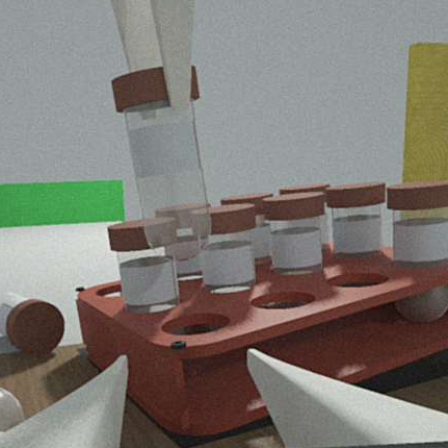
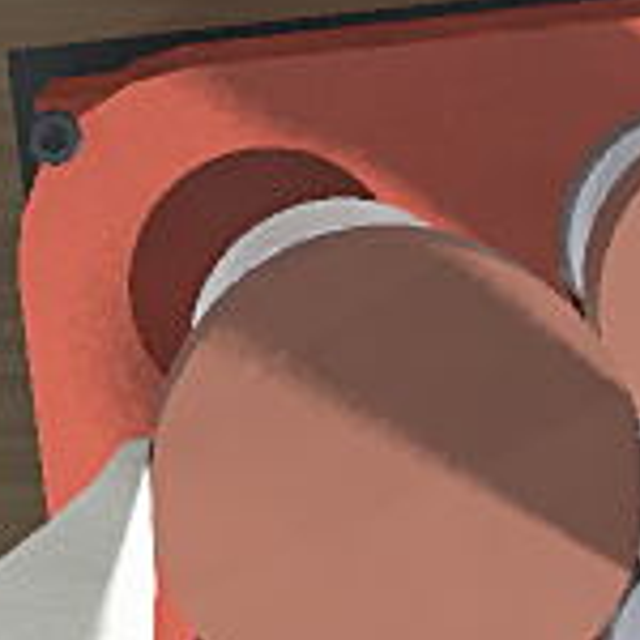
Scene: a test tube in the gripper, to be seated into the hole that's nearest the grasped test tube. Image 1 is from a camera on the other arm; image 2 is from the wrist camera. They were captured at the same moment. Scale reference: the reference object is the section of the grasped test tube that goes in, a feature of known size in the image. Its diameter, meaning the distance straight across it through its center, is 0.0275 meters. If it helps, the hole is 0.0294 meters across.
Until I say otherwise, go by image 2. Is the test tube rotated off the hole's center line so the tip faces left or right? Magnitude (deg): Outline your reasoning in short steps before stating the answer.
Tip at [334, 329]
50 mm back along its center line: [374, 426]
If it were straight, that would be at [366, 450]
The difference has a component of 7.8 px right
At about 13.32 px/mm, that's 7.8 / 13.32 = 0.6 mm
Its back end leans asin(0.6 / 50) = 1° that way, so its tip points left
Final answer: left, 1°

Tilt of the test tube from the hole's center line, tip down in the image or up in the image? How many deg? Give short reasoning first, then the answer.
Tip at [334, 329]
50 mm back along its center line: [374, 426]
If it were straight, that would be at [366, 450]
The difference has a component of 24.1 px up in the image
At about 13.08 px/mm, that's 24.1 / 13.08 = 1.8 mm
Its back end leans asin(1.8 / 50) = 2° that way, so its tip points down in the image
Final answer: down, 2°
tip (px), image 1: [183, 260]
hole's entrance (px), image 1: [195, 323]
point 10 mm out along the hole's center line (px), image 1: [192, 300]
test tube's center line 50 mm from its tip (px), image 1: [163, 136]
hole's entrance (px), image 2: [268, 285]
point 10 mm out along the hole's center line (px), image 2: [270, 301]
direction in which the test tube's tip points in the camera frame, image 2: [-0.06, -0.08, 0.99]
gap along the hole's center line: 26.6 mm
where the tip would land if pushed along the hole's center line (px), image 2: [321, 283]
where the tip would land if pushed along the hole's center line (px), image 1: [190, 320]
